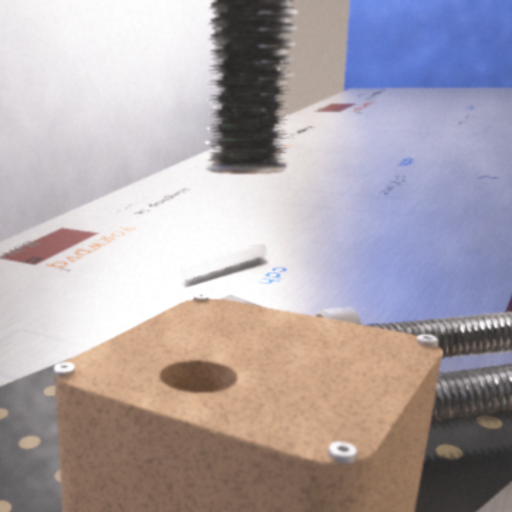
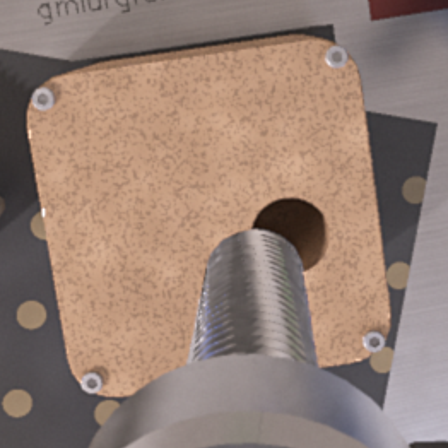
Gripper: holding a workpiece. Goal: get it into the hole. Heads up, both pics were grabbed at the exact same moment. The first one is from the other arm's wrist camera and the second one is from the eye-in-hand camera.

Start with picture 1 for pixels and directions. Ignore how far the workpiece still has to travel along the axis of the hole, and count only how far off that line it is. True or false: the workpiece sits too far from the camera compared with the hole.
True
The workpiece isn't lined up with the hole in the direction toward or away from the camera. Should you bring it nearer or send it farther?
Nearer
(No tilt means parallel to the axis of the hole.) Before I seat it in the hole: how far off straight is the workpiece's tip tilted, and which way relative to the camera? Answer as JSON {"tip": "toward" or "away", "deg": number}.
{"tip": "toward", "deg": 3}
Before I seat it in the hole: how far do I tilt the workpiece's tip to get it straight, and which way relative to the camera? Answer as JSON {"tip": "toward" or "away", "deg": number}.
{"tip": "away", "deg": 3}
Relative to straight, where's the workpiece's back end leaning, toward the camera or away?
It's leaning away from the camera.
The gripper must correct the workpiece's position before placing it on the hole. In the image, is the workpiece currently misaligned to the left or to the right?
To the right
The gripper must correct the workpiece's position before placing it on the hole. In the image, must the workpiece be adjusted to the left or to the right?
To the left
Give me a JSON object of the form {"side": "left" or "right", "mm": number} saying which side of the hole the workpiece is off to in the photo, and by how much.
{"side": "right", "mm": 9.7}
